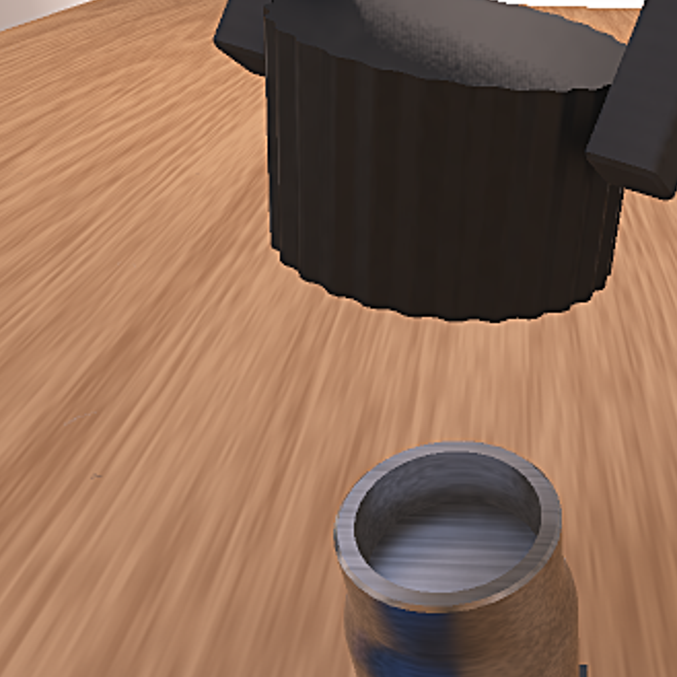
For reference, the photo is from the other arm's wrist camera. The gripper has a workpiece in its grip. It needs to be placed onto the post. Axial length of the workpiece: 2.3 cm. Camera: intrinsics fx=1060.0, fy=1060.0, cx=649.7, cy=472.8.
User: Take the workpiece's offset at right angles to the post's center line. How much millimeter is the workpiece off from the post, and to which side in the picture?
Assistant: 4 mm to the right

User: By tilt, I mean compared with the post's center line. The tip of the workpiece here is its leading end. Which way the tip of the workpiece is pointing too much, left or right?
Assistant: It points too much to the left.

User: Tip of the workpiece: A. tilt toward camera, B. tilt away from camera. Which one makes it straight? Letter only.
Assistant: B

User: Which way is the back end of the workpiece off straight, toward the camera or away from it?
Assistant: Away from the camera, by 11°.

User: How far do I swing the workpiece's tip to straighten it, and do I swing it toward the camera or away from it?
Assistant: 11°, away from the camera

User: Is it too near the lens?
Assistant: Yes

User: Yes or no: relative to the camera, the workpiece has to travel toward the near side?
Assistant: No
